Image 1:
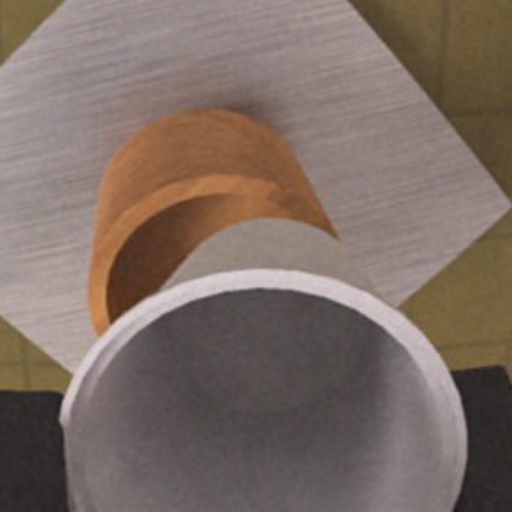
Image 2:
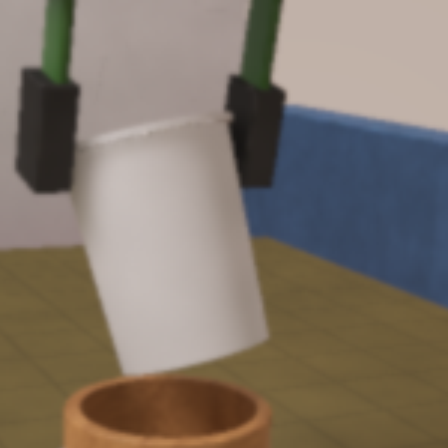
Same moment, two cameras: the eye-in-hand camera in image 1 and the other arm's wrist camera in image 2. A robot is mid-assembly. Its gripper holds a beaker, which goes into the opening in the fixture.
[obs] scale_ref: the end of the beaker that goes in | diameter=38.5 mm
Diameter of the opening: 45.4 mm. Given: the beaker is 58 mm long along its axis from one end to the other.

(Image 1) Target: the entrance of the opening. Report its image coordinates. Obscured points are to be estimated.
(219, 297)

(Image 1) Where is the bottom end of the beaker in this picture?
(270, 320)

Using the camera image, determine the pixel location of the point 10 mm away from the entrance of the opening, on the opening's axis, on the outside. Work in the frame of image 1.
(224, 324)

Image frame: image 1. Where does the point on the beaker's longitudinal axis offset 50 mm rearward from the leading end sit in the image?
(262, 437)

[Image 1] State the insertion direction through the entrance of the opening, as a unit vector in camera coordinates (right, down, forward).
[0.00, -0.30, 0.95]

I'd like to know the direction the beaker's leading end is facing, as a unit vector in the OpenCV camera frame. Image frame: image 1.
[0.18, -0.03, 0.98]

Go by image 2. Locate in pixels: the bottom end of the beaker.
(196, 354)

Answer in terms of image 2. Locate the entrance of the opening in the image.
(169, 406)

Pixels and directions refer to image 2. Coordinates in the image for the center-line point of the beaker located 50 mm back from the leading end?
(149, 166)

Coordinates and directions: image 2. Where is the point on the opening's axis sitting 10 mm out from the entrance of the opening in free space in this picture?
(170, 368)

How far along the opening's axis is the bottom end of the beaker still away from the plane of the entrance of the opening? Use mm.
12.4 mm

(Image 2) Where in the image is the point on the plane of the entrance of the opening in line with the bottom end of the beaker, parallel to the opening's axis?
(194, 399)

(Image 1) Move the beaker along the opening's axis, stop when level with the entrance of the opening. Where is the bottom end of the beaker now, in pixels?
(260, 286)

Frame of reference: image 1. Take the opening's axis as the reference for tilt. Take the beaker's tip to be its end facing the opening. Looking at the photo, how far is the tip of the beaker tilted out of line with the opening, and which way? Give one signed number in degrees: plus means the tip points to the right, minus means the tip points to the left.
6.3°

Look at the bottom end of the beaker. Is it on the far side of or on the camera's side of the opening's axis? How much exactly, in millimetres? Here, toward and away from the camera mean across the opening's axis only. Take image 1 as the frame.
Camera's side, 0.3 mm

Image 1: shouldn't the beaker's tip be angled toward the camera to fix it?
yes

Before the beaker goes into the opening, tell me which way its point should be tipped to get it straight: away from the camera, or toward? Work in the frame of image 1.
Toward
